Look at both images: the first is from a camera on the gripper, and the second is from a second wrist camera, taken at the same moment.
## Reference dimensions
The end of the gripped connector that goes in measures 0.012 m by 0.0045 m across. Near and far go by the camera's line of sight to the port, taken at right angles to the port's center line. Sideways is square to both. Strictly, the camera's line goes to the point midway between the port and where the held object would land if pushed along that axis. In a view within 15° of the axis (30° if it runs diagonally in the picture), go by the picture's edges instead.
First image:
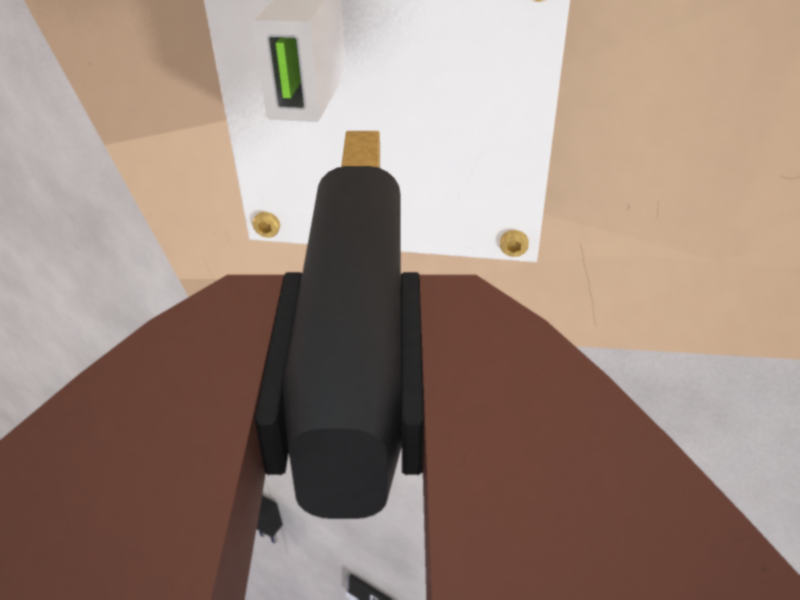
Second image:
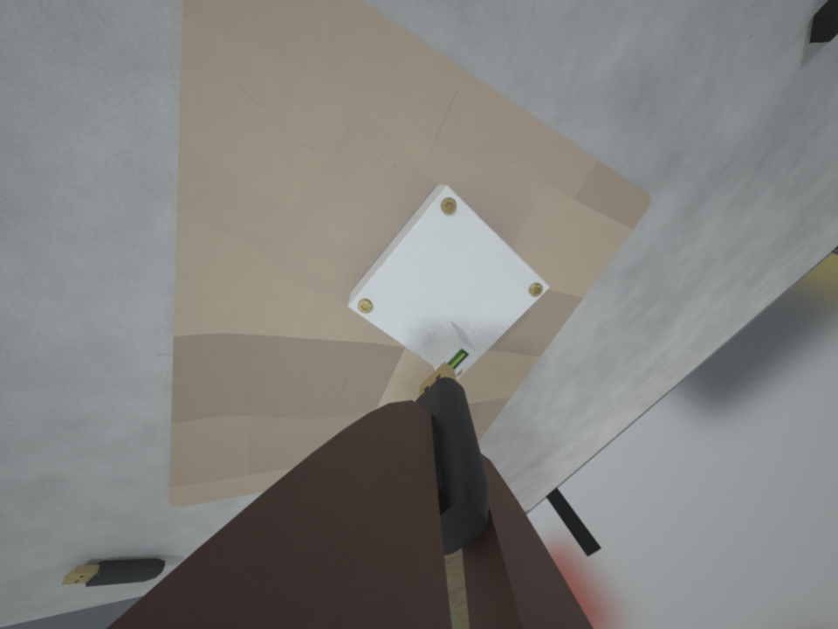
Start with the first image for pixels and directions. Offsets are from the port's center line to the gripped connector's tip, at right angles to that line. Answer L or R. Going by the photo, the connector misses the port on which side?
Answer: R

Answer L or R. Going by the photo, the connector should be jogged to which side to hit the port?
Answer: L

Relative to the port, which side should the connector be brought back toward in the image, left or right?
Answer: Left

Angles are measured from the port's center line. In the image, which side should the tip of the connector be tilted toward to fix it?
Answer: Right

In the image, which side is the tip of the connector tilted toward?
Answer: Left

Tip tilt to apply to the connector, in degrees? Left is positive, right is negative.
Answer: -8°

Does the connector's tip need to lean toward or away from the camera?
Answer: It needs to lean toward the camera.

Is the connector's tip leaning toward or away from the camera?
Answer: It's leaning away from the camera.

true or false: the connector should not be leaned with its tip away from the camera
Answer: true
